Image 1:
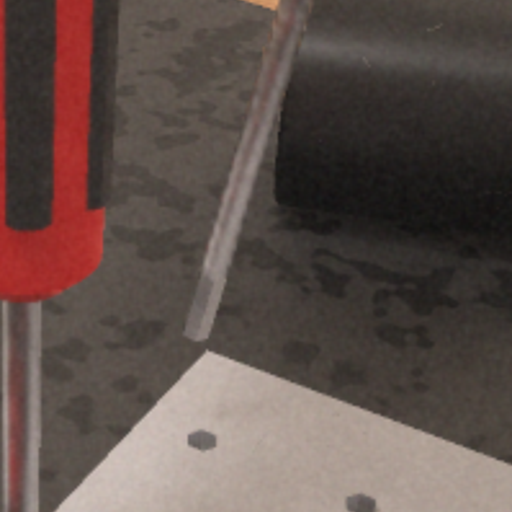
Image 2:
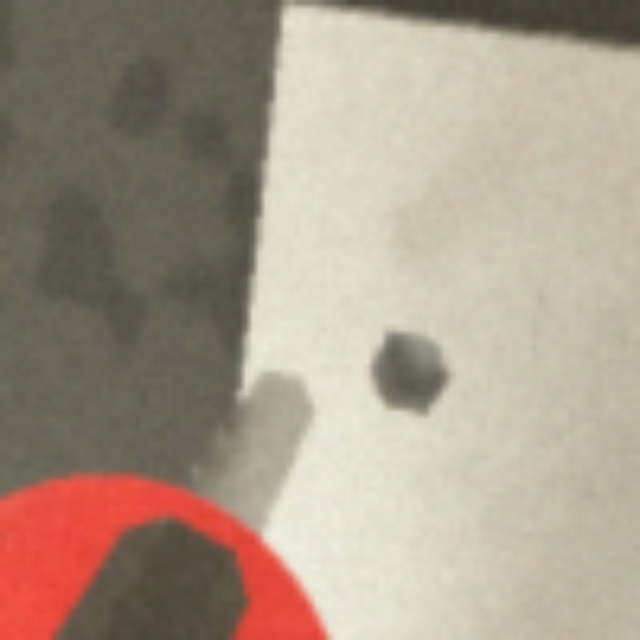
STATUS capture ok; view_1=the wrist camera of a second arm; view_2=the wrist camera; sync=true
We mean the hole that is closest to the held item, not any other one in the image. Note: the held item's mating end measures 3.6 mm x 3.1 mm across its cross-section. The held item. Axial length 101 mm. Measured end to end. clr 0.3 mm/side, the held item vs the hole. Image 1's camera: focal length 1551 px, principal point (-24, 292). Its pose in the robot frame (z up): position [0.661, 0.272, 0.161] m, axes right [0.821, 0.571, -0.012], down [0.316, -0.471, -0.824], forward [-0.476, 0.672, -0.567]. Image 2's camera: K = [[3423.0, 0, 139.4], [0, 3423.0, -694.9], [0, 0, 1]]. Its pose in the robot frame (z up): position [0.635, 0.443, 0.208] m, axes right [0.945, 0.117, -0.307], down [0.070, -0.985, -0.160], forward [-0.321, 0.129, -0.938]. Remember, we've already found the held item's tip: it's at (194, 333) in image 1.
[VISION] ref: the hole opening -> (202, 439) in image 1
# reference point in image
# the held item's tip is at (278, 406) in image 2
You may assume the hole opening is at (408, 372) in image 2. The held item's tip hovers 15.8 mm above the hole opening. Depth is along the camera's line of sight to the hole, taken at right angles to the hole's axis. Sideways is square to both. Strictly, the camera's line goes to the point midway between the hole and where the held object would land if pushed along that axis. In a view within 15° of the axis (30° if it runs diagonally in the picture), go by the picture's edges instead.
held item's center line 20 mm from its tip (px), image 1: (234, 204)
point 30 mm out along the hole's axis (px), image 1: (220, 242)
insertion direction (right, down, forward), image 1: [0.01, 0.82, 0.57]
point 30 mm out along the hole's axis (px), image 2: (242, 466)
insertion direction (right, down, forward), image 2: [0.31, 0.16, 0.94]
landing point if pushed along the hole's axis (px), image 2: (362, 361)
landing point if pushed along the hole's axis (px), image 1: (186, 432)
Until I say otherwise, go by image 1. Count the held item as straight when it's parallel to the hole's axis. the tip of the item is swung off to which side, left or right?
left
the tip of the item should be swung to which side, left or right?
right
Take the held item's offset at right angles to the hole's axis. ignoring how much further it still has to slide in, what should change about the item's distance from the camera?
make it closer
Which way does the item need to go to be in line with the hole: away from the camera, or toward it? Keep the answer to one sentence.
It needs to go toward the camera.
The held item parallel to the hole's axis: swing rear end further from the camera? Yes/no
yes
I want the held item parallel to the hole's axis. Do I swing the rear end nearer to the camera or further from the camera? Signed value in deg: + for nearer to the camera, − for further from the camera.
-4
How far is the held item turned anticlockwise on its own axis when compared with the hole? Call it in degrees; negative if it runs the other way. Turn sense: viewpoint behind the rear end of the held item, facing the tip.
2
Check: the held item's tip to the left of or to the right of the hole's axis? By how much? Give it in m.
0.0021 m left
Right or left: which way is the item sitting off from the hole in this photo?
left
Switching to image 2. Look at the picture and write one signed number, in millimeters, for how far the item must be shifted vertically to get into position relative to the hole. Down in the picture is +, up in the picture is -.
+1.5 mm
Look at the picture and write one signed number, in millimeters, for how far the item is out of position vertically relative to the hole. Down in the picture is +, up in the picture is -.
-1.5 mm
